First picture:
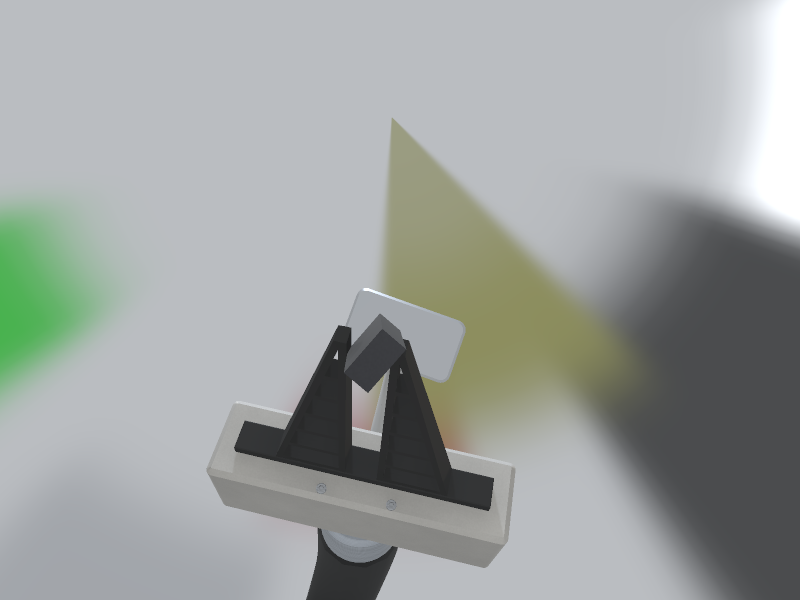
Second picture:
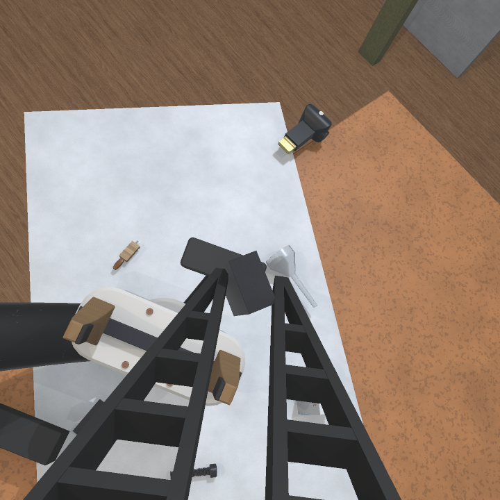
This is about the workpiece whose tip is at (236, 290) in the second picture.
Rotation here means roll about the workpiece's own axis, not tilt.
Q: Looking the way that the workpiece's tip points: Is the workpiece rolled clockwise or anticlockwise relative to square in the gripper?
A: Anticlockwise
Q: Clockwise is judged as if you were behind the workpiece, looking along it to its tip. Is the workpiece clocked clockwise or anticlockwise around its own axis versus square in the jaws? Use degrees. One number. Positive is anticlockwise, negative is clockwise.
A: 29
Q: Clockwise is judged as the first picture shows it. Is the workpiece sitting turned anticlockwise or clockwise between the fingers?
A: Clockwise
